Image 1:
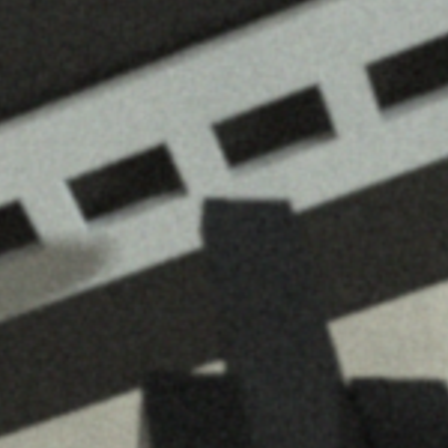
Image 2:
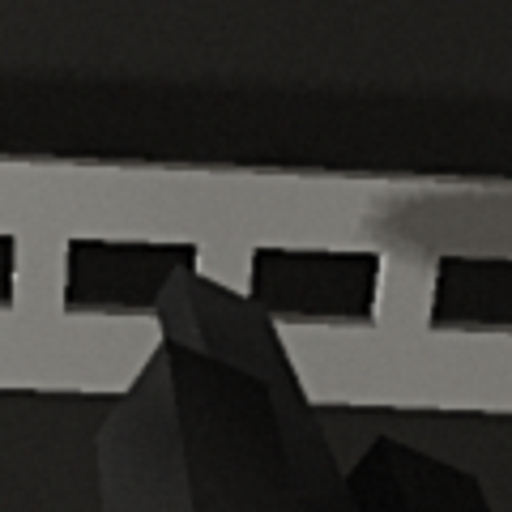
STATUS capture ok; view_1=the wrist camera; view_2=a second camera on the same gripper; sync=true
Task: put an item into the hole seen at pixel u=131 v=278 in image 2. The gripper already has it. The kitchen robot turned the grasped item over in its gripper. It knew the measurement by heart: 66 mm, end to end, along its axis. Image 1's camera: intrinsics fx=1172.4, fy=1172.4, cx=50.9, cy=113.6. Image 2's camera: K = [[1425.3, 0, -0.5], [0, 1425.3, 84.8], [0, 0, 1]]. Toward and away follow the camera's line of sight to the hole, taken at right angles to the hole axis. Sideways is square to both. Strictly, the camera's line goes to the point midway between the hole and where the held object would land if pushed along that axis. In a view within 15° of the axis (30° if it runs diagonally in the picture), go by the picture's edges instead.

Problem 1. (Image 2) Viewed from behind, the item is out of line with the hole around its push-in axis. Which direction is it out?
Clockwise
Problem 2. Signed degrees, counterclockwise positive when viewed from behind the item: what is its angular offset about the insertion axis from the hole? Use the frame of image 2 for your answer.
-25
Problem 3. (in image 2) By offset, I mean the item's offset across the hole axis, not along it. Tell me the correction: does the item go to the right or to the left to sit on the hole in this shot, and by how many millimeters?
To the left, 10.1 millimeters
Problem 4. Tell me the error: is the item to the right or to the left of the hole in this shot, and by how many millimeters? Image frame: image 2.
To the right, 10.1 millimeters
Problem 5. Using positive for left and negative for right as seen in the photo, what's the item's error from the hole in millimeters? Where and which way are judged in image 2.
-10.1 mm
